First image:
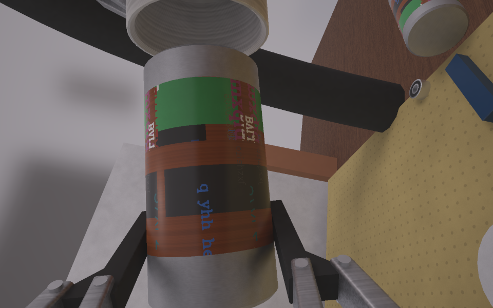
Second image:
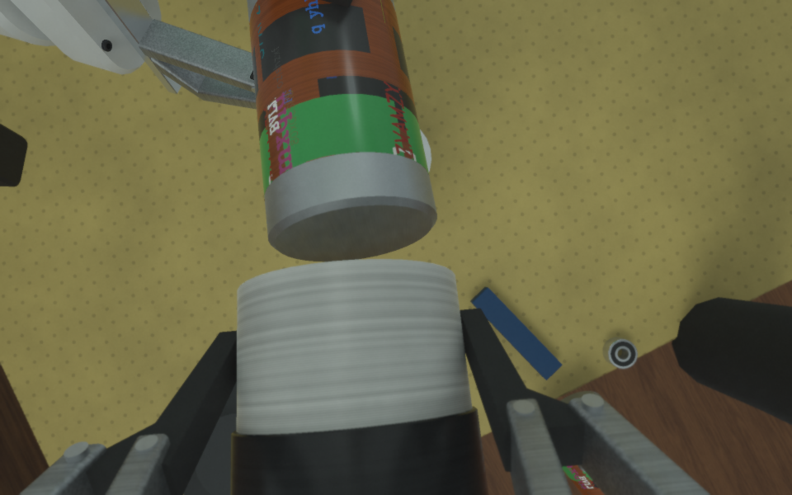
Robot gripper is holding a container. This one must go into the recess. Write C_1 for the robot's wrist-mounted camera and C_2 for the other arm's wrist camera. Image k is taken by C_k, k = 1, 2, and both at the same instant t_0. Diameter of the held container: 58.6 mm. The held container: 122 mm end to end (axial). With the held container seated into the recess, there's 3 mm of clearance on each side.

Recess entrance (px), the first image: (200, 37)
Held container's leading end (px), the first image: (202, 72)
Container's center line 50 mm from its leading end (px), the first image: (207, 165)
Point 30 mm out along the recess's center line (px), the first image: (203, 93)
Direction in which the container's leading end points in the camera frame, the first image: [-0.08, -0.98, 0.17]
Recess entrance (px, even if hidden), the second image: (349, 287)
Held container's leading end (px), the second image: (355, 237)
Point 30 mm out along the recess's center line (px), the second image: (343, 204)
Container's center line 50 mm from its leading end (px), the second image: (337, 114)
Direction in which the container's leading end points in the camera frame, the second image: [0.16, 0.94, -0.29]
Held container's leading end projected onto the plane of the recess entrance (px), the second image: (358, 285)
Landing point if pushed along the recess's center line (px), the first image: (200, 40)

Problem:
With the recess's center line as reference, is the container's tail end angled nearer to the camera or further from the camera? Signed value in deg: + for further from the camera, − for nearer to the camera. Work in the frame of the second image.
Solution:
1

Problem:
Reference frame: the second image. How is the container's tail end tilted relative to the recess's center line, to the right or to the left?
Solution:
Left

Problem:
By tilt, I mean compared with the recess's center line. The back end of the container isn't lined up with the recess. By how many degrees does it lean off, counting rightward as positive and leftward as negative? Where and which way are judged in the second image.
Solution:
-4°

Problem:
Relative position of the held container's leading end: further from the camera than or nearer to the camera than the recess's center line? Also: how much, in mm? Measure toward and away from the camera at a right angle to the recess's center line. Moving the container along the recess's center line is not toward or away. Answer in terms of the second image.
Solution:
Nearer, 0.6 mm

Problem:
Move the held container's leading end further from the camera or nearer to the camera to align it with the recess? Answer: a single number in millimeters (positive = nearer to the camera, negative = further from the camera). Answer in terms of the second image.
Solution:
-0.6

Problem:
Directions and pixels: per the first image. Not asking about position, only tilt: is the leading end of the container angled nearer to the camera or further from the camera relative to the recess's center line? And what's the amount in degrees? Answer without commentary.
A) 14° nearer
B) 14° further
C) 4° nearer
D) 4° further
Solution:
D
